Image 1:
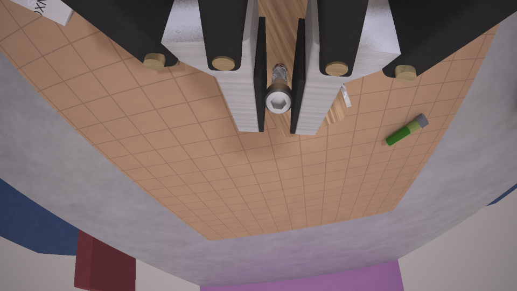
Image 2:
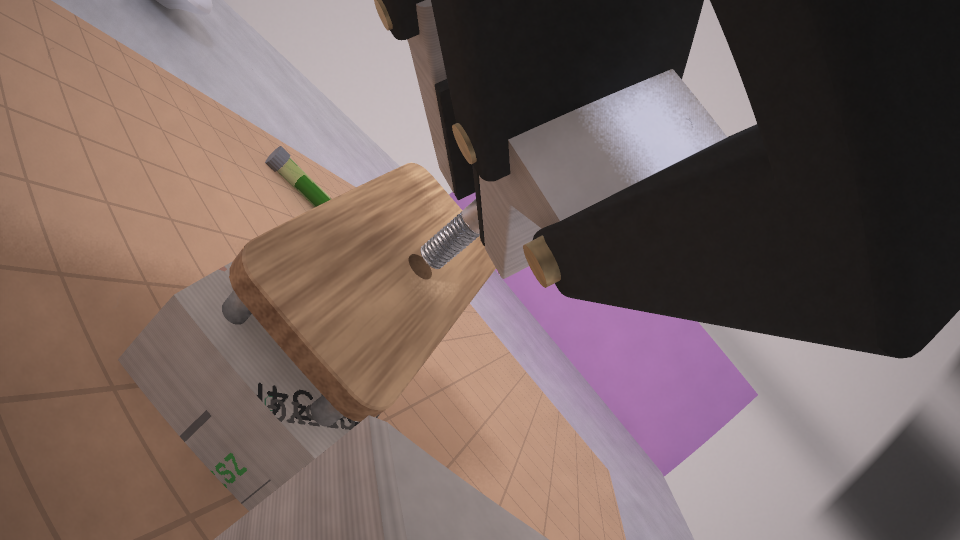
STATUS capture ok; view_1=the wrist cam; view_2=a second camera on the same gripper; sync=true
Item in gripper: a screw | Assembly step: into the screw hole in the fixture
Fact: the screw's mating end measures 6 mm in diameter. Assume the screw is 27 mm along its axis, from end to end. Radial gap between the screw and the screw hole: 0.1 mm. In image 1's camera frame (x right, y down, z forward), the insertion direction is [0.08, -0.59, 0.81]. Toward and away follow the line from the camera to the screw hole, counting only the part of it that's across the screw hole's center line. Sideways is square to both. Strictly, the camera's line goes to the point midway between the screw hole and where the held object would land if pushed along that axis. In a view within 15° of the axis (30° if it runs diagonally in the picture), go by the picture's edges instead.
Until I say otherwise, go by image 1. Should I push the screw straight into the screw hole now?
Yes. It's lined up and straight, so push it straight in.
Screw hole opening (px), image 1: (279,70)
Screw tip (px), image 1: (279,72)
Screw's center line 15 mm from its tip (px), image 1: (279,88)
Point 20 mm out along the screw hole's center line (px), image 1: (278,90)
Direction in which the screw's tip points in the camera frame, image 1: [0.08, -0.58, 0.81]
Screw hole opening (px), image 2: (420,266)
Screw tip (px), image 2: (430,257)
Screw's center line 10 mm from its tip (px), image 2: (464,228)
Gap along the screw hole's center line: 3.2 mm
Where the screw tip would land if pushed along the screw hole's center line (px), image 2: (420,266)
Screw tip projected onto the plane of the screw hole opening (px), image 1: (279,70)
